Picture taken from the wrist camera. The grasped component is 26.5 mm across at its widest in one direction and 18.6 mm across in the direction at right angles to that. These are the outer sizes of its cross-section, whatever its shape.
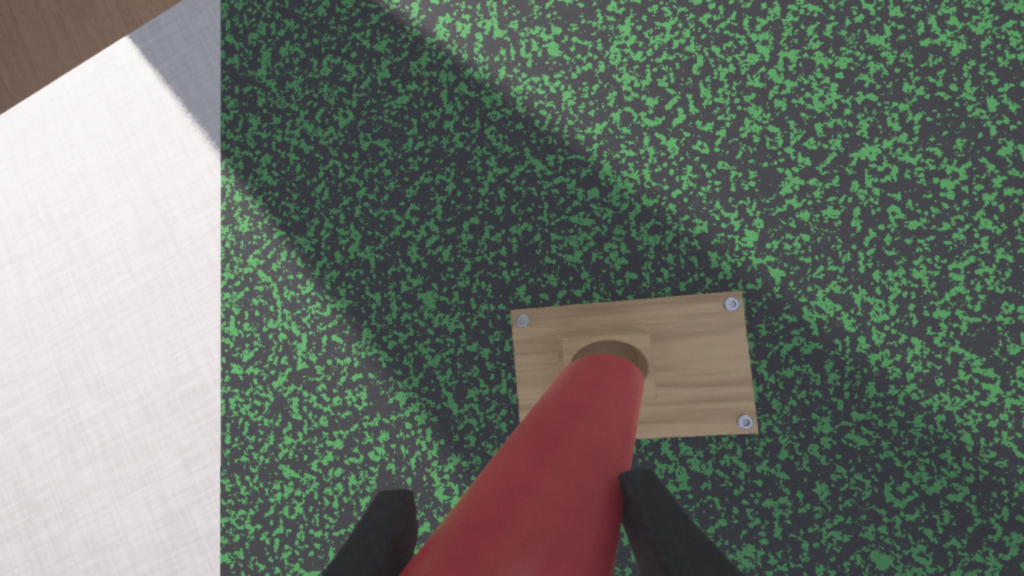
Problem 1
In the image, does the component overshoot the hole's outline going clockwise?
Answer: No.

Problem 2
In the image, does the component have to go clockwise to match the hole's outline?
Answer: Yes.

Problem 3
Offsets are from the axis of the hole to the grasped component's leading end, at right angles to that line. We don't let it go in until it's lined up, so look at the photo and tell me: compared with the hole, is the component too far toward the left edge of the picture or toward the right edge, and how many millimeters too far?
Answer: Toward the left edge, 6.0 mm

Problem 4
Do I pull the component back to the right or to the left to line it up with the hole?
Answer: right

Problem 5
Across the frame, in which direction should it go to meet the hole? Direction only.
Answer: right

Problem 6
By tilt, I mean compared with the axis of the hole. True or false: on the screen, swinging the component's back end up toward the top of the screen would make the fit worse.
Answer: False

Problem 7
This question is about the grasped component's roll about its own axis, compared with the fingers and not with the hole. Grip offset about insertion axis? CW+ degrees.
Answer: -13°

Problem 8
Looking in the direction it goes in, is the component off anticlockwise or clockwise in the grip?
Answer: anticlockwise

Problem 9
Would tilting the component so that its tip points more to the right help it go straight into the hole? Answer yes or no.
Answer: no

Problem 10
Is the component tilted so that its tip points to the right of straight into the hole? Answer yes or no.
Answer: yes
